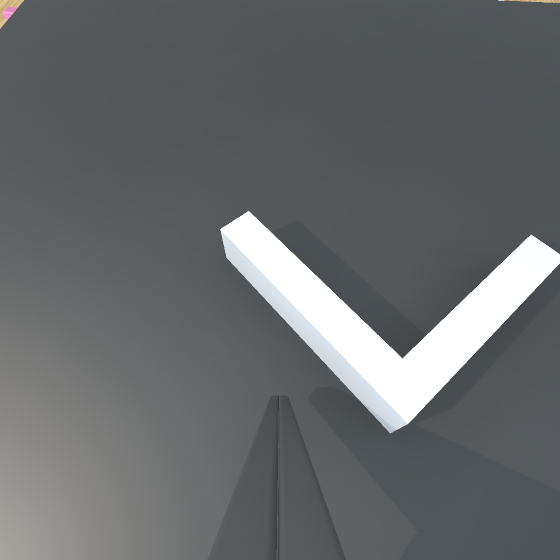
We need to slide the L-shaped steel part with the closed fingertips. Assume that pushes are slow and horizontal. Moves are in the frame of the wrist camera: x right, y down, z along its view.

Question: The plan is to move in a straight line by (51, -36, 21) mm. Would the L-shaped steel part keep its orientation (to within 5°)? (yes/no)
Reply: yes

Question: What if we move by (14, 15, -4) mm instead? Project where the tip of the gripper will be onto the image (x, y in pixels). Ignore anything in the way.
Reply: (313, 438)

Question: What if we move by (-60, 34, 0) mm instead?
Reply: (138, 478)
